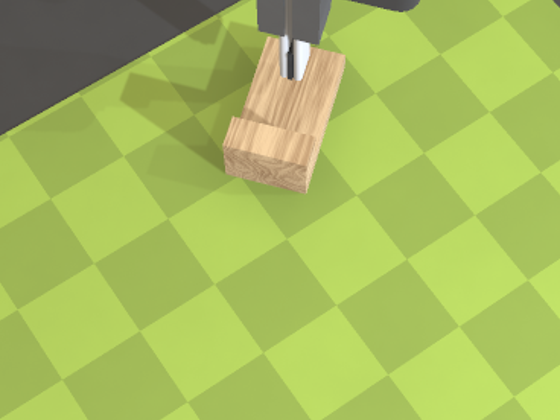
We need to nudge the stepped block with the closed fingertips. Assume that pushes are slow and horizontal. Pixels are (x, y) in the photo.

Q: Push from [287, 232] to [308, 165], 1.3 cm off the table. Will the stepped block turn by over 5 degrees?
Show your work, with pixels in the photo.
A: In the photo, it goes mostly up.
The center of mass is at [282, 122].
The push's line passes right of the center of mass.
Pushing up, right of the center of mass, turns it counterclockwise.
Answer: Yes
